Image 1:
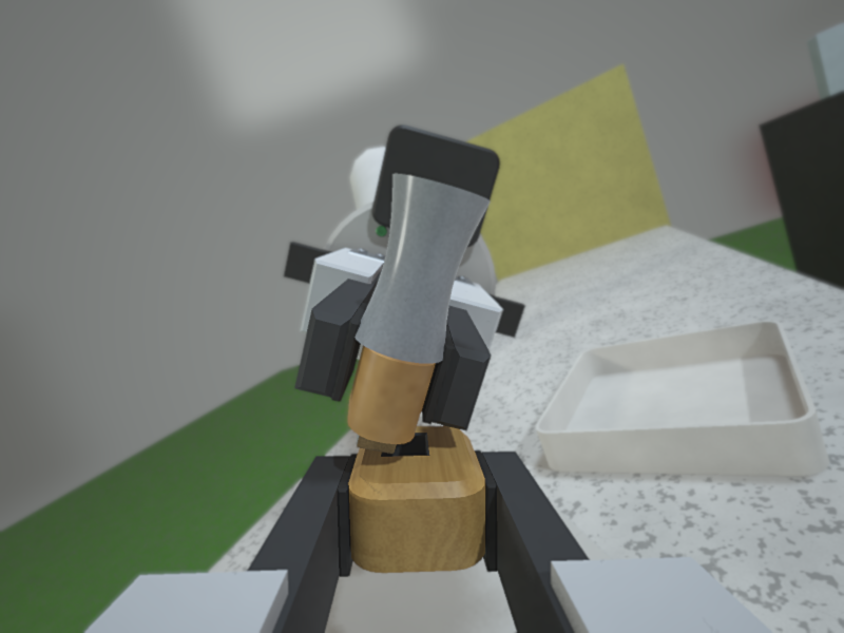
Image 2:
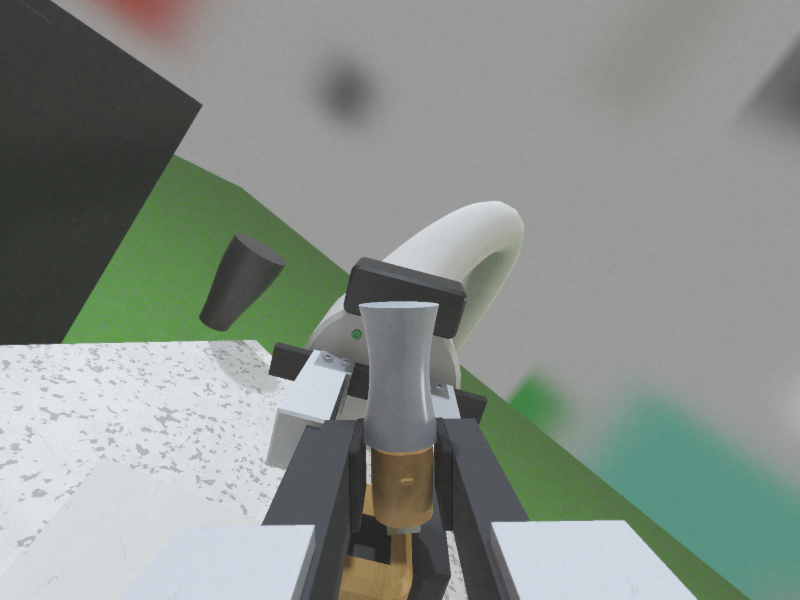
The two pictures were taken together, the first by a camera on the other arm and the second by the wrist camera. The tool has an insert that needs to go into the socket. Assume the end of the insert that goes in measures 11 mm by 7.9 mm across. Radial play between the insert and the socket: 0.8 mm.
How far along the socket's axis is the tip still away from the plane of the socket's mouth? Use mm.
3 mm
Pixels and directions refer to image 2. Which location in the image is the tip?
(400, 520)
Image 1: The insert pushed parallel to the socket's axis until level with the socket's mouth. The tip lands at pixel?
(374, 451)
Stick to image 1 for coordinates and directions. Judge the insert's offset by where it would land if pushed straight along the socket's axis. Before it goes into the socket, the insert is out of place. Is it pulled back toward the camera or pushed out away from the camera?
Pulled back
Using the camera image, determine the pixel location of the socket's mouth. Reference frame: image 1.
(405, 443)
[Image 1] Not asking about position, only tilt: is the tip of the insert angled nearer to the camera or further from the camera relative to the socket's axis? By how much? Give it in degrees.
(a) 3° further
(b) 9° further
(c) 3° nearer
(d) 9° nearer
b
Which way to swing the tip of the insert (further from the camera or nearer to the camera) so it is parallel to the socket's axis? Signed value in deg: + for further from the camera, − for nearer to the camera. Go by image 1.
-9
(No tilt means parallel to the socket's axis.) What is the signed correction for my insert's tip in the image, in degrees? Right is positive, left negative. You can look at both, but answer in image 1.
15°
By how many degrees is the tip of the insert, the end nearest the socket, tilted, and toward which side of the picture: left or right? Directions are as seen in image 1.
15° to the left
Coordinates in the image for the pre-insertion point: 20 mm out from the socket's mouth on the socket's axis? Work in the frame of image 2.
(392, 464)
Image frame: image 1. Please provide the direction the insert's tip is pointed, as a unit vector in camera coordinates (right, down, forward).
[-0.26, 0.94, 0.21]
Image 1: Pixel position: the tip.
(374, 437)
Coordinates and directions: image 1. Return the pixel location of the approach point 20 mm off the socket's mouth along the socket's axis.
(403, 357)
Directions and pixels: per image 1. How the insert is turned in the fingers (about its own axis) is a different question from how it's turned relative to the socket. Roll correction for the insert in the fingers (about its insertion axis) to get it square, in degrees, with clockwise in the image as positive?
7°
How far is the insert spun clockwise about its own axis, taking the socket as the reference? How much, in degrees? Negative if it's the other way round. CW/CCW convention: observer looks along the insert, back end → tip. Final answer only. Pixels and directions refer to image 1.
-7
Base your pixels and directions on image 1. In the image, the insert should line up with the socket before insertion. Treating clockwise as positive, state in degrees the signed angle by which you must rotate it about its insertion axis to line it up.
+7°
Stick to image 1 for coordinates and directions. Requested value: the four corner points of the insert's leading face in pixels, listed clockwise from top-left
(357, 422), (389, 428), (392, 453), (356, 447)
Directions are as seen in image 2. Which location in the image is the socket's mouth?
(370, 536)
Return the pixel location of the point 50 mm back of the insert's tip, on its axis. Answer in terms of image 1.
(436, 208)
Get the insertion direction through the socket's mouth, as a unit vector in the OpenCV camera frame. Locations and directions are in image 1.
[0.01, 1.00, 0.09]
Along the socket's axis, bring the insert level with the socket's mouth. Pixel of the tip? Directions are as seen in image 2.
(397, 530)
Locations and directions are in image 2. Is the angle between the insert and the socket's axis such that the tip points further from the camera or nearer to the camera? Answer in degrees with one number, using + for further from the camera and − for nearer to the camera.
-5
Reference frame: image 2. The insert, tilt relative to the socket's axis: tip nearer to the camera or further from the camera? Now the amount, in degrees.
Nearer, 5°
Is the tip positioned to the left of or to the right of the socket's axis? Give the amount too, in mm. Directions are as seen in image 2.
Right, 6 mm
